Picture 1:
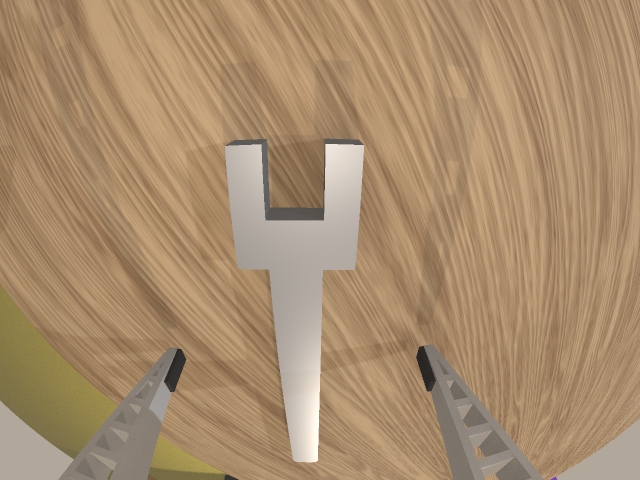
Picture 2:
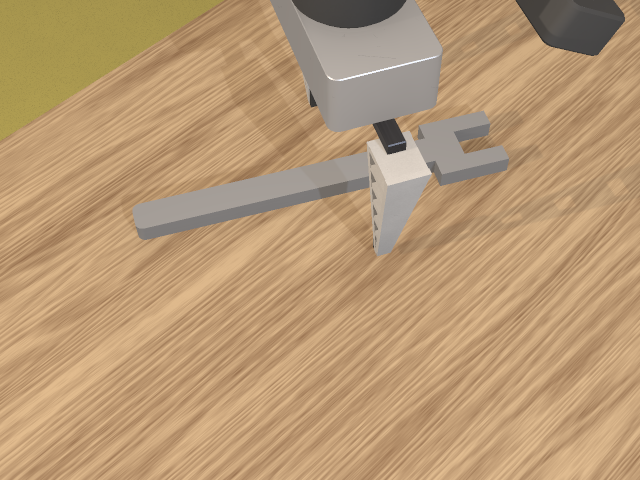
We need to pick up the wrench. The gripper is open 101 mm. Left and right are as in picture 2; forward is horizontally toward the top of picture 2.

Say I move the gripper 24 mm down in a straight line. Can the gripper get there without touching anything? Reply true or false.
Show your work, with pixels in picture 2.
Path of the gripper's tip: (346, 171) to (346, 199)
Height above the table: 6 mm to -18 mm
After 7 mm, a finger hits the table at (385, 251).
Answer: false
